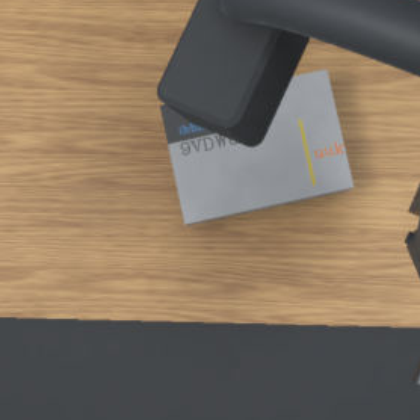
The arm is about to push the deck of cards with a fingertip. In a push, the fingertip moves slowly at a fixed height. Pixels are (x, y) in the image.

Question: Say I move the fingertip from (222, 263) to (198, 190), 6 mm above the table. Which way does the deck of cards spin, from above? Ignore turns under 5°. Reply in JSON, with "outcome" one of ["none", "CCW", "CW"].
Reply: {"outcome": "CW"}

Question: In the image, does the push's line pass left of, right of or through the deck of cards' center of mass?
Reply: Left of it

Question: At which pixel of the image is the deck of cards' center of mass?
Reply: (256, 148)

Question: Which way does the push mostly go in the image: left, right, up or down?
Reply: up
